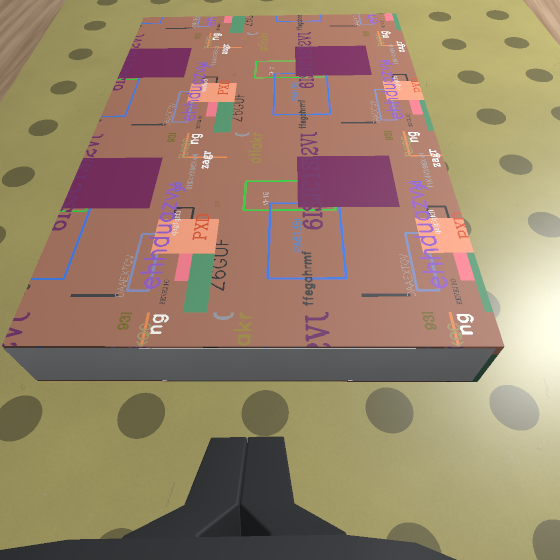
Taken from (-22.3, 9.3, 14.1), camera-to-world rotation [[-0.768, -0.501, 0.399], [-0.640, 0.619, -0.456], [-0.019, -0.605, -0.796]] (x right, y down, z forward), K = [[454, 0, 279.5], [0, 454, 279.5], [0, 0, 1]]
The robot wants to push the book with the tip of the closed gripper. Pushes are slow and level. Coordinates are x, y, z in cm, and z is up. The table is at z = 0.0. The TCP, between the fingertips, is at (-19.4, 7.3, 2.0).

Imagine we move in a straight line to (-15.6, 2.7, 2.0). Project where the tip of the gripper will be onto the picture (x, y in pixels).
(257, 275)

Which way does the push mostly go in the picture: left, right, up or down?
up

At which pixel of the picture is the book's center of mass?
(264, 148)

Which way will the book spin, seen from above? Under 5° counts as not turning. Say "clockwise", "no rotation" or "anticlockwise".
no rotation

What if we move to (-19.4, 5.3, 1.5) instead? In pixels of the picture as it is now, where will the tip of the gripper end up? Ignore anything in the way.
(298, 405)
